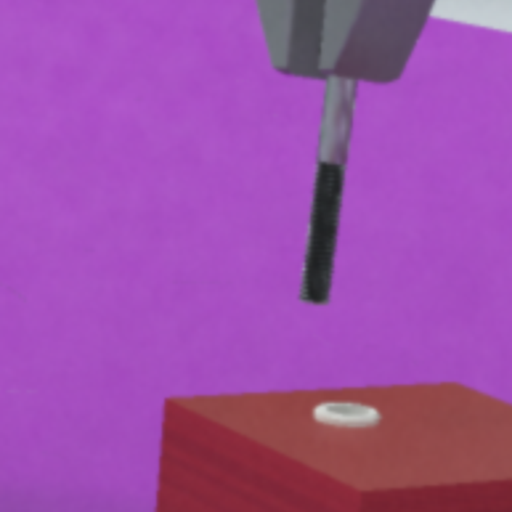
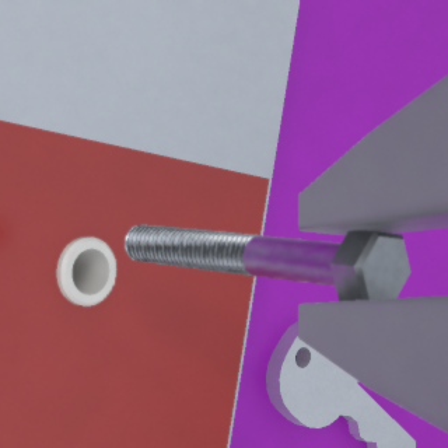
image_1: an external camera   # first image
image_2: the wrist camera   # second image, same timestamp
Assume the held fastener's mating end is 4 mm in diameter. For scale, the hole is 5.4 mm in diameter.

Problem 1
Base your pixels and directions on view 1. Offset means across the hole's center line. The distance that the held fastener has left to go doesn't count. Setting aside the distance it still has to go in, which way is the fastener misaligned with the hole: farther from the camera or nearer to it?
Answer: Farther

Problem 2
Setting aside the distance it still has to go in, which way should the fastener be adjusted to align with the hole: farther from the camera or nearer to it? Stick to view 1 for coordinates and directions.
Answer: Nearer

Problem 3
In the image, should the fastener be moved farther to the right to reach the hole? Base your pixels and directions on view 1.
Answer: Yes

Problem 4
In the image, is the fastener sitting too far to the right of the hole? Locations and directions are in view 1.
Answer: No

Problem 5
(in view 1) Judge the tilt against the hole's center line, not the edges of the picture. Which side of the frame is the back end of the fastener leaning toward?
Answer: Right
